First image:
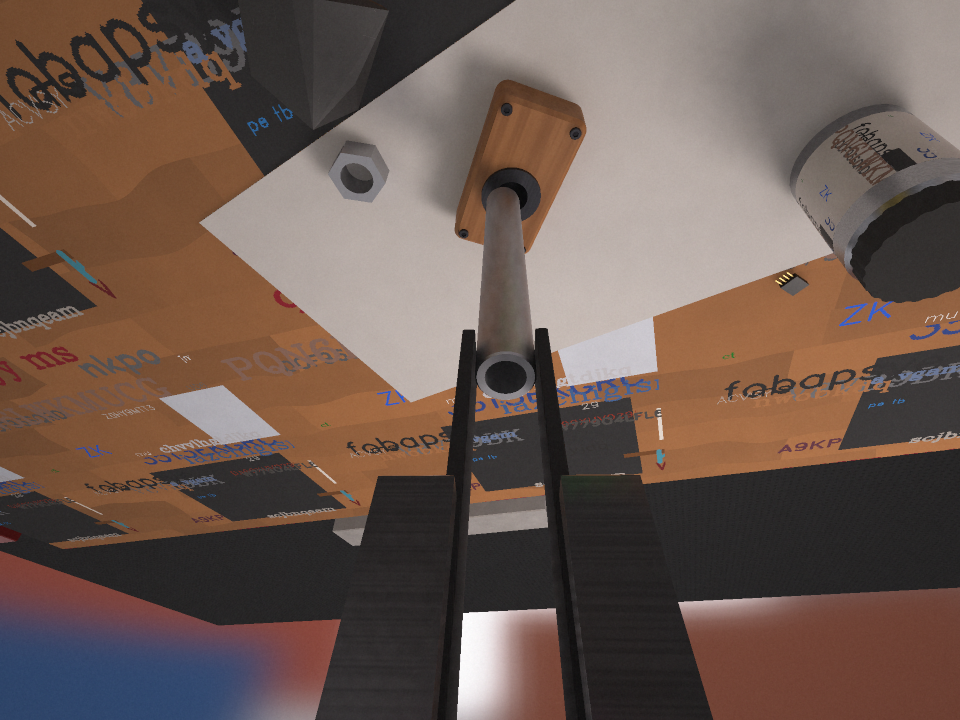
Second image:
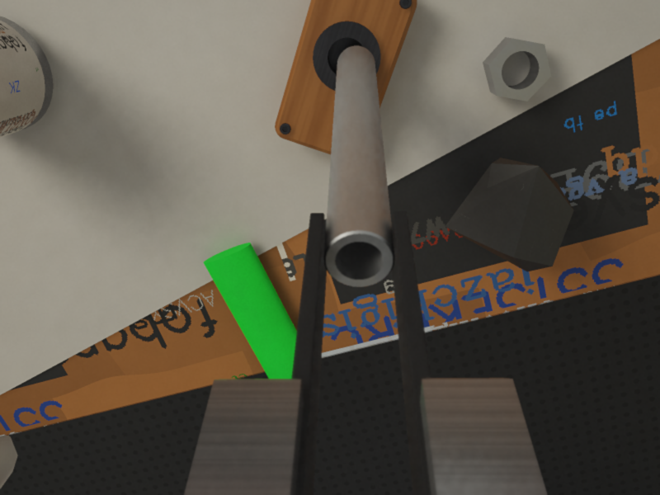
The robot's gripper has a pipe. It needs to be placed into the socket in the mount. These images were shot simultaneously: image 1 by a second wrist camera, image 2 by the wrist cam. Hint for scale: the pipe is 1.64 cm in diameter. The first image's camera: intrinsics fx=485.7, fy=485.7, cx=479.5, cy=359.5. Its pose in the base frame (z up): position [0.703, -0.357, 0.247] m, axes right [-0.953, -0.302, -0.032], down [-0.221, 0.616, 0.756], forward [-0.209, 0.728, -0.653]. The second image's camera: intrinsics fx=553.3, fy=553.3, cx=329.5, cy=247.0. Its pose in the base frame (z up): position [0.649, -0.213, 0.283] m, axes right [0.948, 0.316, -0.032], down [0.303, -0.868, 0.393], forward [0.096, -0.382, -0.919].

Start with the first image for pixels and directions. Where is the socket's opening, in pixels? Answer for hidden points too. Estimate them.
x=510, y=197
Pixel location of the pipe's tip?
x=502, y=203
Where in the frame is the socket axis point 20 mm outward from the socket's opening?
x=511, y=219
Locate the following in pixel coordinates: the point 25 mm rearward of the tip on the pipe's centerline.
x=503, y=221
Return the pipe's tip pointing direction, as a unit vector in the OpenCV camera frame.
[0.03, -0.59, 0.81]
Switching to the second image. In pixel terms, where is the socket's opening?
x=346, y=58
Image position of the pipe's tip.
x=356, y=65
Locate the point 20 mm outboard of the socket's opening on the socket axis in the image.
x=346, y=61
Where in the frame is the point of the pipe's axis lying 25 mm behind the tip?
x=356, y=85
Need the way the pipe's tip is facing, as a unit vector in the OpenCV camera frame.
[0.03, -0.59, 0.81]
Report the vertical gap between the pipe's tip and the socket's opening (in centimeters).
0.95
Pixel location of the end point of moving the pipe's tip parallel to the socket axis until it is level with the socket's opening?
x=355, y=63
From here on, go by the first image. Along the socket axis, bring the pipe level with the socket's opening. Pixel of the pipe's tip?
x=502, y=193
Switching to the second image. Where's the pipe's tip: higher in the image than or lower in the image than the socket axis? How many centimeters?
0.22 cm lower
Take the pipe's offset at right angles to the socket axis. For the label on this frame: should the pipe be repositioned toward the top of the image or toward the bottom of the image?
Top
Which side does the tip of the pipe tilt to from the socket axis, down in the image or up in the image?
Up
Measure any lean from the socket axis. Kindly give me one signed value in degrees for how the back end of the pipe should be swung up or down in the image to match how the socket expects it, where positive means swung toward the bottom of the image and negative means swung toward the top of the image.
-13°
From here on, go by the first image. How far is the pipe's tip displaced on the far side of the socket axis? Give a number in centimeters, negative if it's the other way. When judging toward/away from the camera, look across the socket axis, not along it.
-0.24
